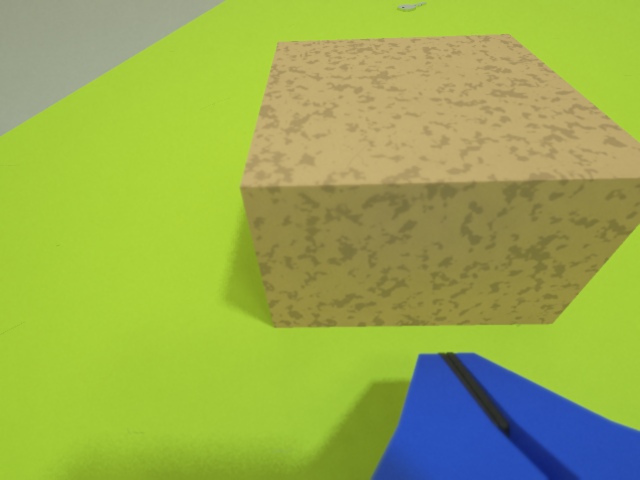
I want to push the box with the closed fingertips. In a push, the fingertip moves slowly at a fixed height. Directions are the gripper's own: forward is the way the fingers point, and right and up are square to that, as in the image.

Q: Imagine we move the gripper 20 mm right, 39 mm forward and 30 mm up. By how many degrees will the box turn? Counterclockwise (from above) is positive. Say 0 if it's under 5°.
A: 11

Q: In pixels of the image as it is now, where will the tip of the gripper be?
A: (465, 230)

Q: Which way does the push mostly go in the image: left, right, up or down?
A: up

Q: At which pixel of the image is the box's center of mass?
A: (401, 168)

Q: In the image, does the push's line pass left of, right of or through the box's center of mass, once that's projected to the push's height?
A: Right of it

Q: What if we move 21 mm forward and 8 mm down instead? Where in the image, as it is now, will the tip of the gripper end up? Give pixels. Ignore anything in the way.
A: (422, 350)

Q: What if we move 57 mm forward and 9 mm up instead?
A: (399, 275)
